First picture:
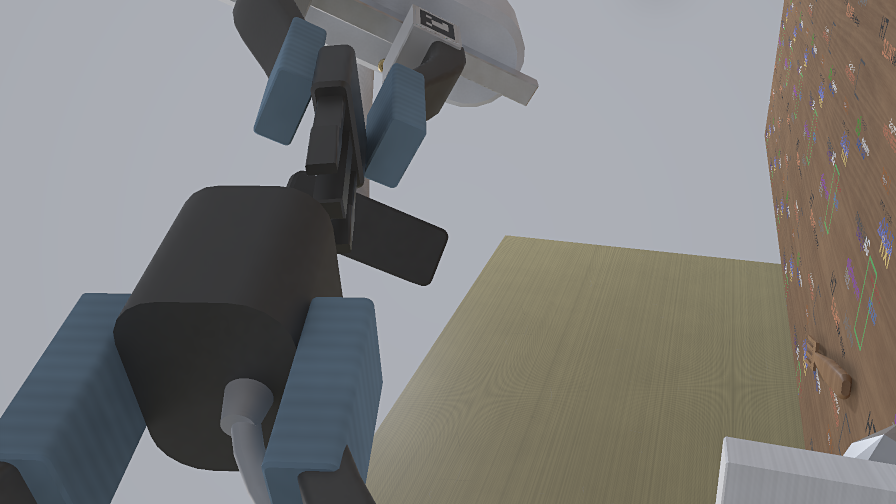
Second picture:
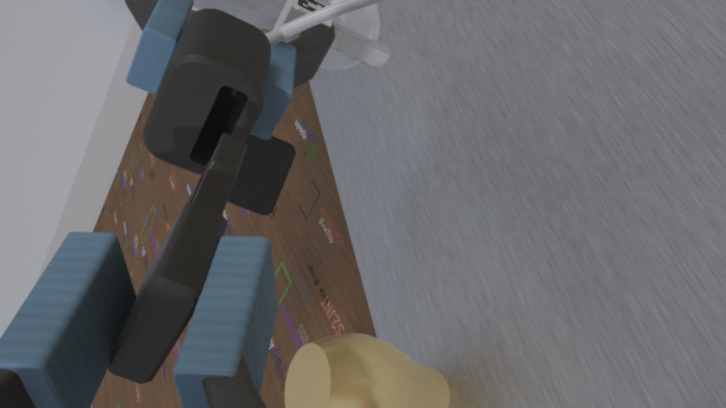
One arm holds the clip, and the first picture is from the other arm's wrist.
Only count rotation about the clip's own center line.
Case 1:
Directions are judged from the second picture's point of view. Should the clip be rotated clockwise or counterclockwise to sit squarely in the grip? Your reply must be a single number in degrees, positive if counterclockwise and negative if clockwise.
31
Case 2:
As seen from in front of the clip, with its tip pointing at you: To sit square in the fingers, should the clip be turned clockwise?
yes
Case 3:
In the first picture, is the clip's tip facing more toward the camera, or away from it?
toward
